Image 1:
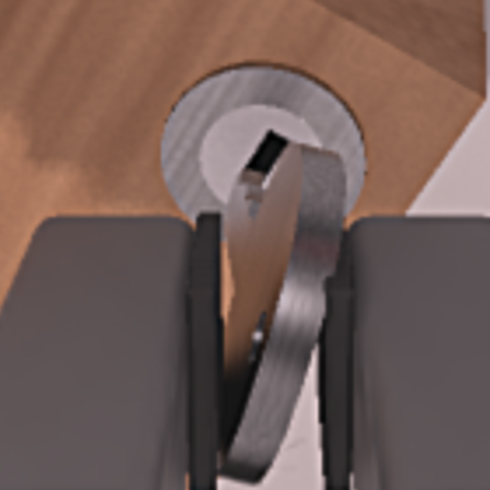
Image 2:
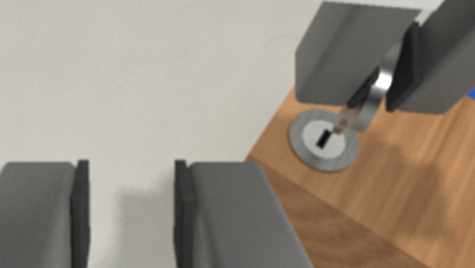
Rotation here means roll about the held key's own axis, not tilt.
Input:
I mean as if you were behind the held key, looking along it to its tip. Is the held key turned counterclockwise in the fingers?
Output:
no

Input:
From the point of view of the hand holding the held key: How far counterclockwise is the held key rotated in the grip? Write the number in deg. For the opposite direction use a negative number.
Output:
-16

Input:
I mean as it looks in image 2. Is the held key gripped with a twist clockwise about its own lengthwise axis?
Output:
yes
